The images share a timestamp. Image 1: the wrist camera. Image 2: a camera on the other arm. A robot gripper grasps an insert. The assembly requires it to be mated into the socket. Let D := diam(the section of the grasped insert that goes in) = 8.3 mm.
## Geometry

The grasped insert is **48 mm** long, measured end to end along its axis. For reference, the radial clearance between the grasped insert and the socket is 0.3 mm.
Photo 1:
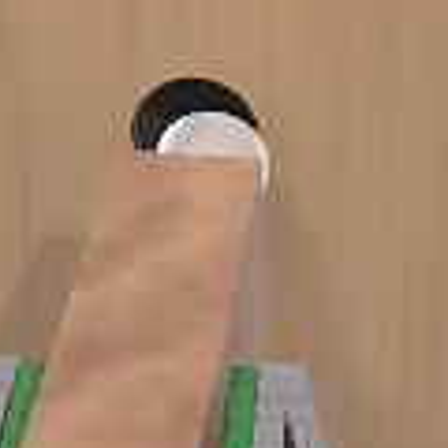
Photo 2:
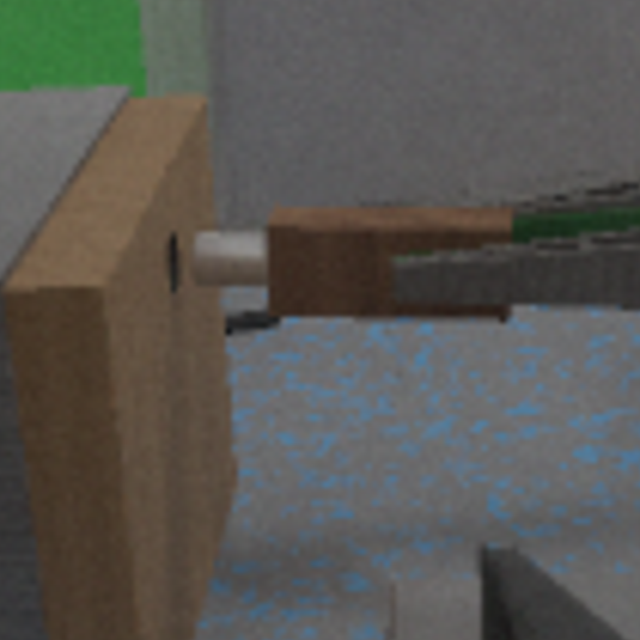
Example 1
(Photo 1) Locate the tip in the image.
(213, 158)

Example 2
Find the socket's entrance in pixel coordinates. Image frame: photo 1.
(195, 135)

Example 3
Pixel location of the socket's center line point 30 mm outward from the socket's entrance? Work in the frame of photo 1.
(147, 357)

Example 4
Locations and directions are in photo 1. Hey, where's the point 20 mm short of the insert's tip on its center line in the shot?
(174, 312)

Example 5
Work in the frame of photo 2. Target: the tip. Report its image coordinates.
(196, 259)

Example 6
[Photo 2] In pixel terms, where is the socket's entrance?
(173, 263)

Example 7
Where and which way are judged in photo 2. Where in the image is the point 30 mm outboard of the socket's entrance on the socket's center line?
(369, 258)

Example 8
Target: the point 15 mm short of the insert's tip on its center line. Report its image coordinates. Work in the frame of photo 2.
(293, 261)

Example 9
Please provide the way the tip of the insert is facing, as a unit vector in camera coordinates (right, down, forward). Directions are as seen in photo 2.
[-0.98, -0.03, 0.20]

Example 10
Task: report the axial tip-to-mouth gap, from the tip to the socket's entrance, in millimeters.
3

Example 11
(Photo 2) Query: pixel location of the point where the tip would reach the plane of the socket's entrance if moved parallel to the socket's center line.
(175, 260)

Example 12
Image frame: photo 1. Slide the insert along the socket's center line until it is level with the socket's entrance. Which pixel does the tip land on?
(218, 136)

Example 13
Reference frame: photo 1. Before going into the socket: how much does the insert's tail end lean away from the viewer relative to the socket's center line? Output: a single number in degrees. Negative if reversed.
2

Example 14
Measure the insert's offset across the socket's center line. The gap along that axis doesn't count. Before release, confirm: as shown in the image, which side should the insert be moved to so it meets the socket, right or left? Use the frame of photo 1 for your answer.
Left

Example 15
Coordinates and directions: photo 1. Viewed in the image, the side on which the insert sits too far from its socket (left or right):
Right
